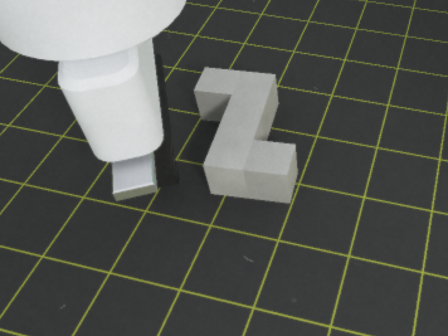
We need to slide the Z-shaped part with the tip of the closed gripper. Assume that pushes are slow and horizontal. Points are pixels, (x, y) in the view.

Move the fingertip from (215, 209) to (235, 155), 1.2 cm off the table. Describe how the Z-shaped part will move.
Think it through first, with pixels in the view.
In the view, it goes mostly up.
The center of mass is at (244, 131).
The push's line passes through the center of mass.
Pushing up, through the center of mass, slides it with almost no turn.
Answer: It slides along with almost no turn.
